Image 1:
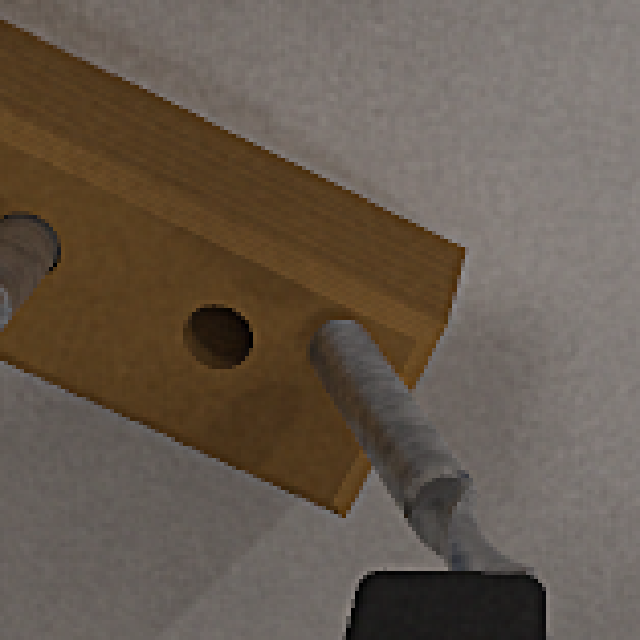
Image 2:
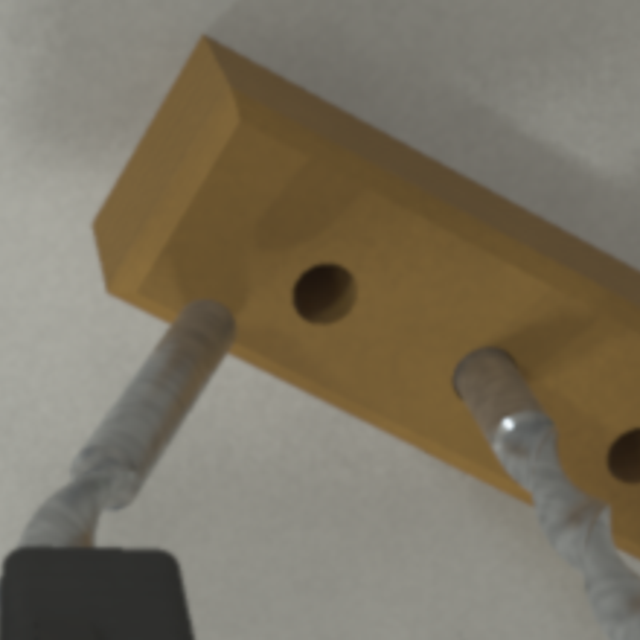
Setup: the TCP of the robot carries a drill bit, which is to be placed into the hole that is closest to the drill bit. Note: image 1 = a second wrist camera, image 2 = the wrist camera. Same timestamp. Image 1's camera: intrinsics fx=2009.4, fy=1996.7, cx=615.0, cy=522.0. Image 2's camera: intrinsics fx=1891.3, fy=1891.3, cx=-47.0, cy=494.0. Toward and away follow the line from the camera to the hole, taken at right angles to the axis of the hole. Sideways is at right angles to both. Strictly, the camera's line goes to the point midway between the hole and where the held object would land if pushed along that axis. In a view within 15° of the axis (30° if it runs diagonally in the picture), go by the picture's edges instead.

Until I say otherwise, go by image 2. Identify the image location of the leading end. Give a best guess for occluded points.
(208, 326)
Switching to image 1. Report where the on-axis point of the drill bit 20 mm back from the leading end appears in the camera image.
(414, 462)
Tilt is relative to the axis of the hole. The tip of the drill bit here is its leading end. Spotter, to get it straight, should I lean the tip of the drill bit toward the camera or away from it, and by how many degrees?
Toward the camera, 11°
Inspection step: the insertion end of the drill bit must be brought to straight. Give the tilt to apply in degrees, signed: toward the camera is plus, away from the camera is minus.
11°
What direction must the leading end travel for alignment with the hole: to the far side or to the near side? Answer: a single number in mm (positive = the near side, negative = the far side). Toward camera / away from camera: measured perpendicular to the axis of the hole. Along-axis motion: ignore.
-5
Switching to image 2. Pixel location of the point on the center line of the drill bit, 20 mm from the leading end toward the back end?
(131, 439)
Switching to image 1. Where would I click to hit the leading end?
(338, 347)
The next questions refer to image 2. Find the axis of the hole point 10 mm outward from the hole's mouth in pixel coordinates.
(350, 345)
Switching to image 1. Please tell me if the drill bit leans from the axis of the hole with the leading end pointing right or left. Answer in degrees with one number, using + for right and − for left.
-19
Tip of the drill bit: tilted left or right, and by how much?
Left by 19°
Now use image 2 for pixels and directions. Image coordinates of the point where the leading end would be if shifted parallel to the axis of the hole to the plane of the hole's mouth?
(201, 306)
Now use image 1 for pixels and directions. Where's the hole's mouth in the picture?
(218, 337)
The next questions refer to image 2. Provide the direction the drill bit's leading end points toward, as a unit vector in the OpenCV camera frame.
[0.36, -0.44, 0.82]
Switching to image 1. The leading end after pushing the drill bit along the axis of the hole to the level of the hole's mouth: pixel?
(346, 326)
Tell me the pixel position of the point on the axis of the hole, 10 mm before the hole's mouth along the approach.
(188, 393)
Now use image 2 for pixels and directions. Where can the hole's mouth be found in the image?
(324, 294)
